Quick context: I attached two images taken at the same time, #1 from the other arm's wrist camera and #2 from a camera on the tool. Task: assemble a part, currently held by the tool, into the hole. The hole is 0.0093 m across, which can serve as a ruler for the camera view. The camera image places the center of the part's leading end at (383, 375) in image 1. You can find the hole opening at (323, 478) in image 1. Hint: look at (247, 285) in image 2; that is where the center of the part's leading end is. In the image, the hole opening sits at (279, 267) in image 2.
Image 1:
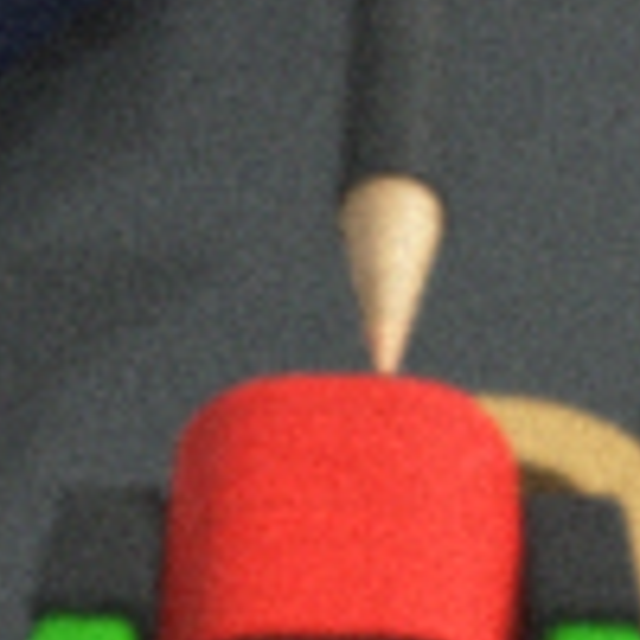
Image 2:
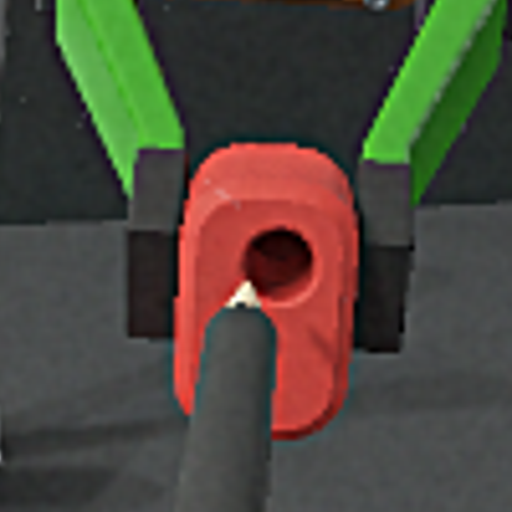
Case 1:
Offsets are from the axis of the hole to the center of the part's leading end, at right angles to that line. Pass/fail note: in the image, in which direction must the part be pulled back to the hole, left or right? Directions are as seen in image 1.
Left

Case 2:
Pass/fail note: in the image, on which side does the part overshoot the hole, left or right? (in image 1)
Right

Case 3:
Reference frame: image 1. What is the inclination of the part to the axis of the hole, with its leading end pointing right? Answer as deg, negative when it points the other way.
-1

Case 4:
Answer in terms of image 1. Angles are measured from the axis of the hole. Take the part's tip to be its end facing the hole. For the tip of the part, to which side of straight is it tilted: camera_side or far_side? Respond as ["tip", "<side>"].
["tip", "camera_side"]

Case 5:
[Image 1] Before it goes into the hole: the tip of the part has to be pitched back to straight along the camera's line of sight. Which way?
Away from the lens
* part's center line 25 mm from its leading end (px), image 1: (392, 183)
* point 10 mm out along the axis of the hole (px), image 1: (327, 382)
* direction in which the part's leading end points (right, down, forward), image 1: [-0.04, 0.69, -0.72]
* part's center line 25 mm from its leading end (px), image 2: (239, 354)
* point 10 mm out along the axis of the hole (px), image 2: (279, 286)
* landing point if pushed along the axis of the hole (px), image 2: (248, 264)
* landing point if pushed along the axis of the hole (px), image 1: (382, 478)
